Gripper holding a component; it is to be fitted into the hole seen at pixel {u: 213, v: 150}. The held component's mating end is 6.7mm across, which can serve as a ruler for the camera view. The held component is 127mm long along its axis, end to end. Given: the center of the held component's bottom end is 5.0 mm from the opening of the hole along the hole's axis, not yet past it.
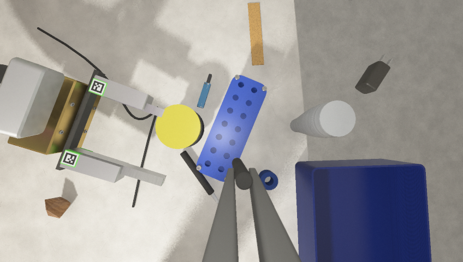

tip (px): [234, 157]
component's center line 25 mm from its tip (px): [235, 160]
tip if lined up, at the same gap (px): [213, 150]

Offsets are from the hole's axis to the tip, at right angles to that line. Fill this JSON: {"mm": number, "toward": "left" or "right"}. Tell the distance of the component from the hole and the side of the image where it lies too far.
{"mm": 29, "toward": "right"}

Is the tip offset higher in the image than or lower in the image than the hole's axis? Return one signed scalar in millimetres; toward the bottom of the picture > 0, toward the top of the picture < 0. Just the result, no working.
10

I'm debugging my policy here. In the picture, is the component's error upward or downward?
Downward
